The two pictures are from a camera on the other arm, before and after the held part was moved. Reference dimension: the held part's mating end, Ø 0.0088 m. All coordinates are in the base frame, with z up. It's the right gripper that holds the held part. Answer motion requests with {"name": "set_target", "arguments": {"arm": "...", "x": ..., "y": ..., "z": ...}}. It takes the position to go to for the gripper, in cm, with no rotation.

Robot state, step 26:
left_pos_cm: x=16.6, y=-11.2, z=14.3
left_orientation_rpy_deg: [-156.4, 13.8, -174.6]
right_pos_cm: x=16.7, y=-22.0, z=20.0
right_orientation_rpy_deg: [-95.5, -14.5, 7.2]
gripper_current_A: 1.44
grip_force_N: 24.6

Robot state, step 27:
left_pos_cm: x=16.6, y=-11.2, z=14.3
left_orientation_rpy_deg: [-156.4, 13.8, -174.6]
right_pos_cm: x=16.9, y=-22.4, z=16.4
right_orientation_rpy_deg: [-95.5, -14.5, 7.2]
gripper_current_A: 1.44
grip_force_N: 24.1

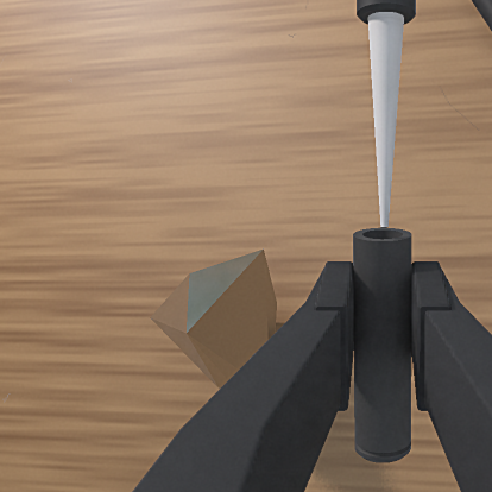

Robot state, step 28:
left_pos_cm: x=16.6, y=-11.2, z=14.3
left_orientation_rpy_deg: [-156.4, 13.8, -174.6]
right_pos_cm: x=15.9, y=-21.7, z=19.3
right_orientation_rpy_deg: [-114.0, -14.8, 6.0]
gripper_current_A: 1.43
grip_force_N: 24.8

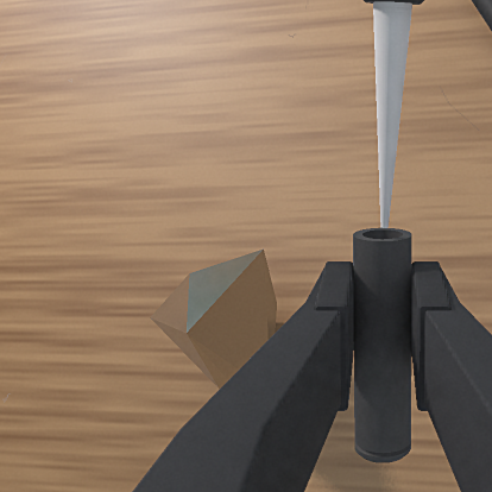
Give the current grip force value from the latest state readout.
24.8 N

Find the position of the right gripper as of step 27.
x=16.9, y=-22.4, z=16.4
